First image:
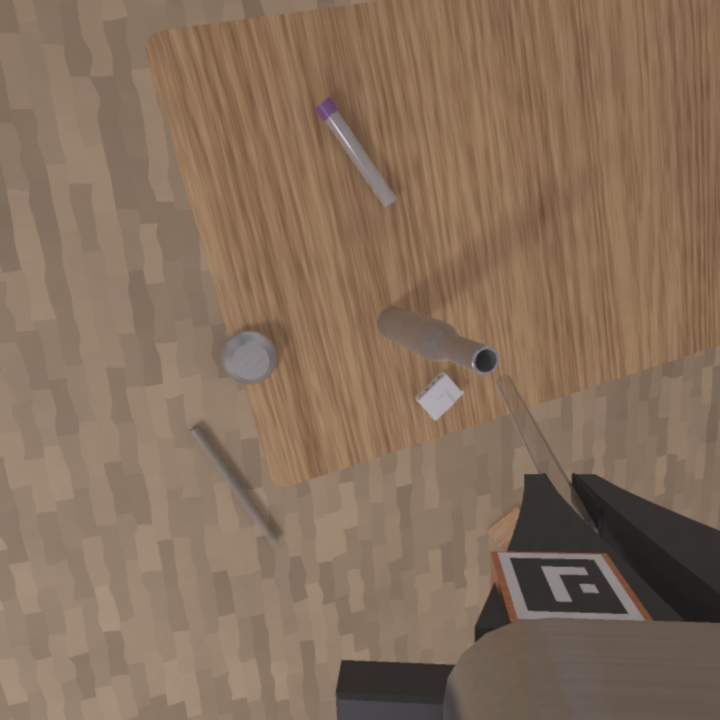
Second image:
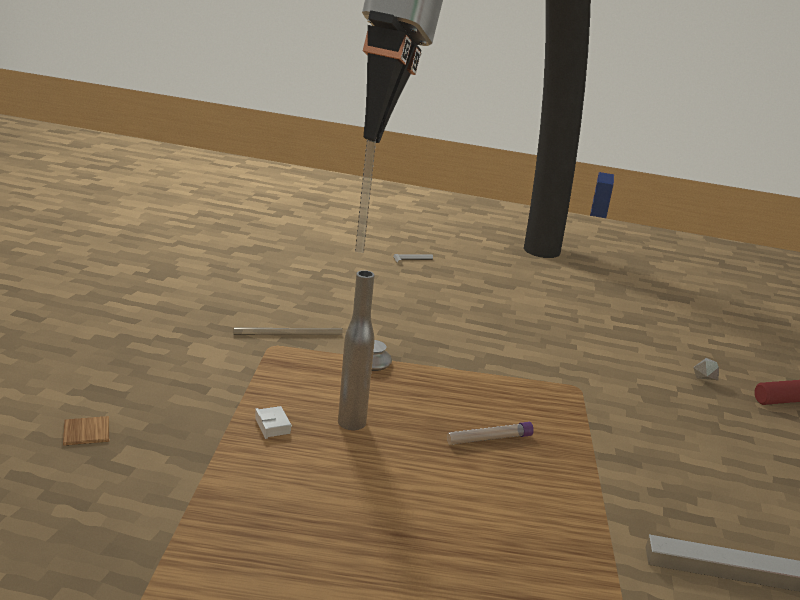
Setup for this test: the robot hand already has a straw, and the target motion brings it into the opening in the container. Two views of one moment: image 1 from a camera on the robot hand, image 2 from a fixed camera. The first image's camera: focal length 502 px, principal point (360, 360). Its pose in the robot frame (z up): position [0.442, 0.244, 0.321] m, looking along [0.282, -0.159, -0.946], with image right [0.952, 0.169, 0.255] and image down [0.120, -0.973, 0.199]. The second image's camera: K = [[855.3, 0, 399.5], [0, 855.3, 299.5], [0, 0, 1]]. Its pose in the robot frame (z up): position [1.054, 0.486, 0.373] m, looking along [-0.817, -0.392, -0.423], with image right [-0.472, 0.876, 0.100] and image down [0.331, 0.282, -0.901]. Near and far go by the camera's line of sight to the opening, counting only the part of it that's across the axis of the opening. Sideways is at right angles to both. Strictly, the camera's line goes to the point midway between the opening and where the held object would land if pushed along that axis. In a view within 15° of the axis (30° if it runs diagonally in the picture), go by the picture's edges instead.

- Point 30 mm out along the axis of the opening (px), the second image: (369, 234)
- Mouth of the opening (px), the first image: (486, 360)
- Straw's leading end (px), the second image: (359, 252)
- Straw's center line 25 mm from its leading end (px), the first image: (516, 406)
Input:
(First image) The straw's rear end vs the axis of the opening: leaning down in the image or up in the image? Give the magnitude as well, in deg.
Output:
13 deg down
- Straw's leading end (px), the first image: (504, 382)
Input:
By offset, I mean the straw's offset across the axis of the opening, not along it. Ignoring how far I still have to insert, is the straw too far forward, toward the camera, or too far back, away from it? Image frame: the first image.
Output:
It's too far back.
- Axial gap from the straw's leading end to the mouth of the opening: 15 mm
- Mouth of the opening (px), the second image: (365, 273)
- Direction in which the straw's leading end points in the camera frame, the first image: [0.10, -0.30, 0.95]
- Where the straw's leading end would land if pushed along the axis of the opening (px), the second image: (357, 272)
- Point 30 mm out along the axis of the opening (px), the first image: (524, 376)
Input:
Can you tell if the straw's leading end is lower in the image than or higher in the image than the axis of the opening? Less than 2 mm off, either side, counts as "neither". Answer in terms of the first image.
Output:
Lower
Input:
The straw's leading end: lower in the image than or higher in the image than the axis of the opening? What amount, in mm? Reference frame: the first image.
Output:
5 mm lower
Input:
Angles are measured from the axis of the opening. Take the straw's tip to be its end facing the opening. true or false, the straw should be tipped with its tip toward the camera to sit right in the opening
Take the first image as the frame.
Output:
true
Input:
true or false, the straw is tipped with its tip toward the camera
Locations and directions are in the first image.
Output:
false
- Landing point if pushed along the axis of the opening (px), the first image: (485, 374)
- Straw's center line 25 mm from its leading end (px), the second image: (363, 217)
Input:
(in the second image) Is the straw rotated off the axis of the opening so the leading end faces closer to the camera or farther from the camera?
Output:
Closer
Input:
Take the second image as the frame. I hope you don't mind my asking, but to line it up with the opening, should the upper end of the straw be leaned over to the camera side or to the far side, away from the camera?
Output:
Camera side
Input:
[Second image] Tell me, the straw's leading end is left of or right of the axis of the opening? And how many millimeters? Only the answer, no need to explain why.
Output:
6 mm left
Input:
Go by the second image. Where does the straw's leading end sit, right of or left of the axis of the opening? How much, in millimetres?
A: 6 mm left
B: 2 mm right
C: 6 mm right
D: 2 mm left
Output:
A
